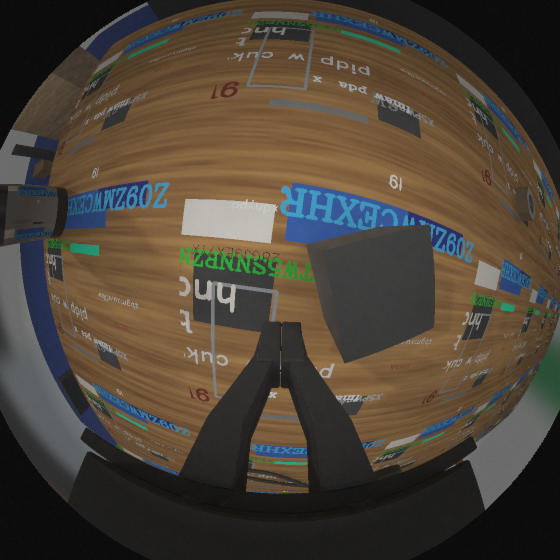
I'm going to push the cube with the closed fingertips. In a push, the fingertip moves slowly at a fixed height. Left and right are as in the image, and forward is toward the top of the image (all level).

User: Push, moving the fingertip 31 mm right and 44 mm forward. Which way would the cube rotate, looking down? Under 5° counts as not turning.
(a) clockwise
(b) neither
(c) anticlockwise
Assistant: a

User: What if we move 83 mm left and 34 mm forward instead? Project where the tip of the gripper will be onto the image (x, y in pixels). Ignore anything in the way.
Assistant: (132, 269)

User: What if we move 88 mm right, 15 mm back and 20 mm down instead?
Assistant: (405, 333)

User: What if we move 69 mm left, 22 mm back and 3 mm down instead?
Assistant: (170, 357)

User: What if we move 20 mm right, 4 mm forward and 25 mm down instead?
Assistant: (314, 310)

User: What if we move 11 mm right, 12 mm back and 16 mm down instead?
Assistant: (300, 340)

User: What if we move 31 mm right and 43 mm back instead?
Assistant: (332, 393)
